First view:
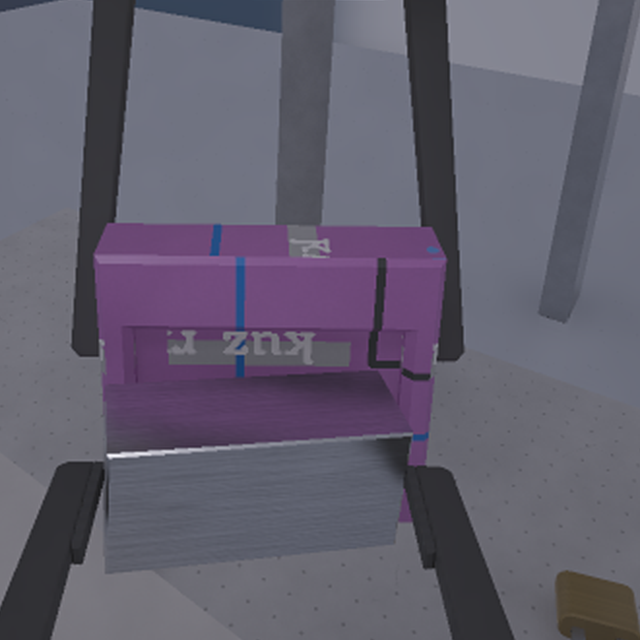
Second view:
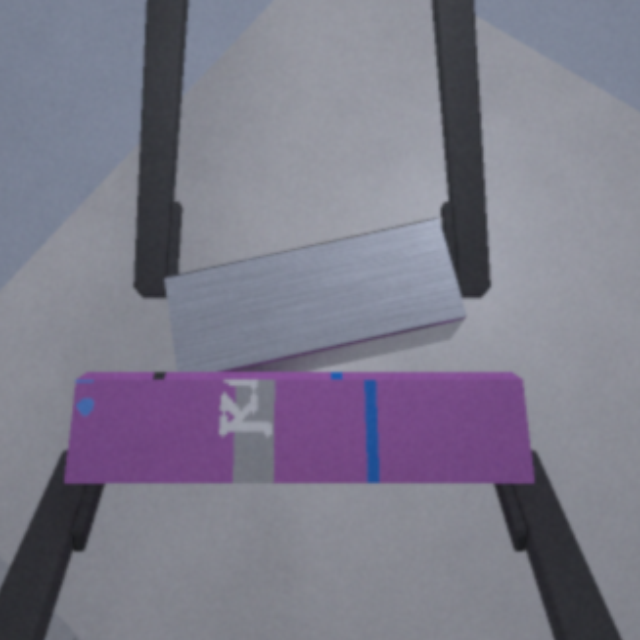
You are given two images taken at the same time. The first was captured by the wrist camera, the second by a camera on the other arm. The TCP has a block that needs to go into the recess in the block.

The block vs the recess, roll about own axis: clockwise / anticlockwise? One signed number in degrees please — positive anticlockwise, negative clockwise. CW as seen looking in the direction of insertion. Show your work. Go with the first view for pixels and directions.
Across its leading end, its midline runs from (106, 439) to (367, 421)
Matched to the recess, that would run from (106, 447) to (367, 414)
So it's rolled about 4° clockwise
Answer: -4
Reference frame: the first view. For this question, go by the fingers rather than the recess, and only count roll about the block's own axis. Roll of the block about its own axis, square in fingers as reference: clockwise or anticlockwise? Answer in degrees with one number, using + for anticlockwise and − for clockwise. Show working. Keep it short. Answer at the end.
Across its leading end, its midline runs from (106, 439) to (367, 421)
Square in the fingers, that would run from (106, 447) to (367, 414)
So it's rolled about 4° clockwise
Answer: -4
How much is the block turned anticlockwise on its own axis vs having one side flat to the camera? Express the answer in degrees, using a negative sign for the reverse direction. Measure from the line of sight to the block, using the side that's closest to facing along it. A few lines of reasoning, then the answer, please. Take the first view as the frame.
Across its leading end, its midline runs from (106, 439) to (367, 421)
Square to the camera, that would run from (111, 470) to (366, 391)
So it's rolled about 16° clockwise
Answer: -16
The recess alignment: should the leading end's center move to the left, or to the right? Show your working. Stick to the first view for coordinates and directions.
Leading end at (241, 430), recess at (268, 392)
Gap along the axis ≈ 6.6 mm
Pushed straight in, it lands at (242, 409)
Its miss has a component of 26.0 px to the left
Scale that way ≈ 4.78 px/mm
Offset = 26.0 / 4.78 = 5.4 mm
Answer: right
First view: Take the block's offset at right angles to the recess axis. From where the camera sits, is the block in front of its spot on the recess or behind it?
behind
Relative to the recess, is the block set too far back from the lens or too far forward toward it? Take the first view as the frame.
Too far back from the lens, 4.4 mm.
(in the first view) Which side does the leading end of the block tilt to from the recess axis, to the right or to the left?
left
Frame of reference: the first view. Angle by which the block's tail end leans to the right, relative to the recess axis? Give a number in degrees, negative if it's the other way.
12
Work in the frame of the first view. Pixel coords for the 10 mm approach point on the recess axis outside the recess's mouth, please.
(268, 424)
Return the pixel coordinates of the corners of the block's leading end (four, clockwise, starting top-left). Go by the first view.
(107, 385), (374, 370), (360, 470), (105, 491)
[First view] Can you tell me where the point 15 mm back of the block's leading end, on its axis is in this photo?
(255, 483)
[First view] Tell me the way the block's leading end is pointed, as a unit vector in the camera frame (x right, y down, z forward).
[-0.19, -0.33, 0.92]
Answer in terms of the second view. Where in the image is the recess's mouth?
(298, 391)
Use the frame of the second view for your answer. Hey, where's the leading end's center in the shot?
(326, 359)
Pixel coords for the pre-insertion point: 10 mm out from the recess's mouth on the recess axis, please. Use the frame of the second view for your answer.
(298, 338)
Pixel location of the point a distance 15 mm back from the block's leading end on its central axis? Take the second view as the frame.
(310, 286)
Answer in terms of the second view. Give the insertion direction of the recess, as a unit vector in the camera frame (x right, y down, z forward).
[0.00, 0.91, -0.42]
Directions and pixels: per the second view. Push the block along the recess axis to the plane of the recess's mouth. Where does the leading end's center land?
(326, 394)
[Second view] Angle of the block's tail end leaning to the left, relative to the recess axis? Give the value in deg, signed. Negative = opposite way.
12
